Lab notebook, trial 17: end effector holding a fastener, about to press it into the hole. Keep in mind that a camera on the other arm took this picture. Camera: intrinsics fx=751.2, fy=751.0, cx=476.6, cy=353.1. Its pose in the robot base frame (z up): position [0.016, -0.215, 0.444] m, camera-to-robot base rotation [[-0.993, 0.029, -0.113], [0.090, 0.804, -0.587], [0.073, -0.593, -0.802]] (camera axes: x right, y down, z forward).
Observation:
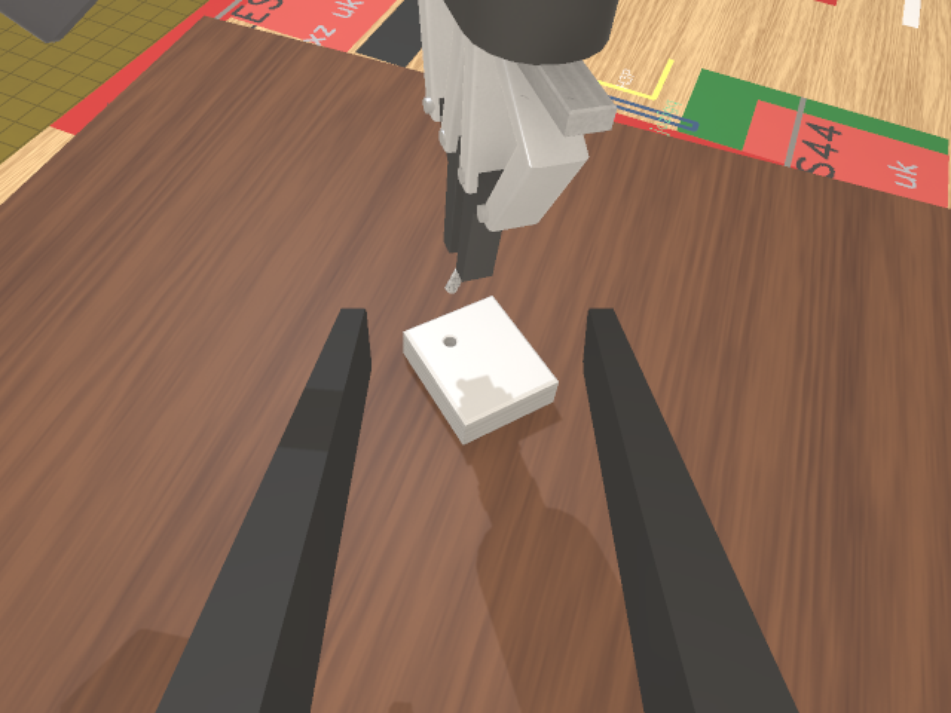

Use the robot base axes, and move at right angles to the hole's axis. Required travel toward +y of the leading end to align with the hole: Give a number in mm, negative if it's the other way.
-1.3
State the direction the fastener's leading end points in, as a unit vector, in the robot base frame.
[0.34, 0.06, -0.94]
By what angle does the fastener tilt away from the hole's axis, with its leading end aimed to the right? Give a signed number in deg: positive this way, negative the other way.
-19
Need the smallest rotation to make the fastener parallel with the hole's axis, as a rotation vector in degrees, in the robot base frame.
[-4, 20, 0]
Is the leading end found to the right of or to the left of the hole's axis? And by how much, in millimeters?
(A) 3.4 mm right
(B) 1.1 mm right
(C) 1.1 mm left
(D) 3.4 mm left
C
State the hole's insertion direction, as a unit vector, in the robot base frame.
[0.00, 0.00, -1.00]
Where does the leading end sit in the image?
(450, 289)
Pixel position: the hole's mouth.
(450, 340)
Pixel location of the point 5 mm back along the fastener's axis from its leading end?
(456, 279)
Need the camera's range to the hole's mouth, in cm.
27.3 cm
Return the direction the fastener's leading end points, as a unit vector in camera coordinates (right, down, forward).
[-0.40, 0.62, 0.68]
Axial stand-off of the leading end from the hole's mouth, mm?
29.8 mm
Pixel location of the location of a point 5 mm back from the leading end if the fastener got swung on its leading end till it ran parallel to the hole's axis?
(451, 279)
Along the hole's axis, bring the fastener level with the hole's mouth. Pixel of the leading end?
(446, 343)
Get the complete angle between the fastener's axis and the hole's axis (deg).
20°
